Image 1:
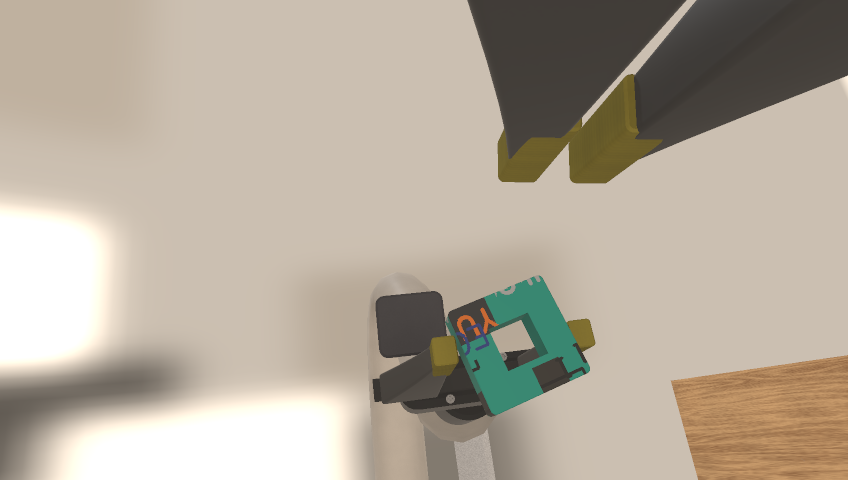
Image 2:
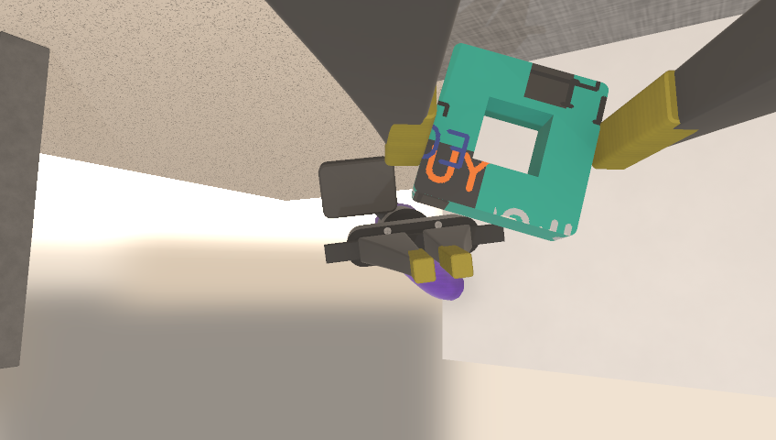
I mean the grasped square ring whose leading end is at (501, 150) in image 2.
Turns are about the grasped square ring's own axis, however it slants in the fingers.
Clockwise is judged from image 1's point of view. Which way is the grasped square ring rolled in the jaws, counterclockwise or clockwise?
counterclockwise
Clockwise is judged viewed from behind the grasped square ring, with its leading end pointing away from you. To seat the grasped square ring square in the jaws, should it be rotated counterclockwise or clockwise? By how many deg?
counterclockwise, 16 degrees
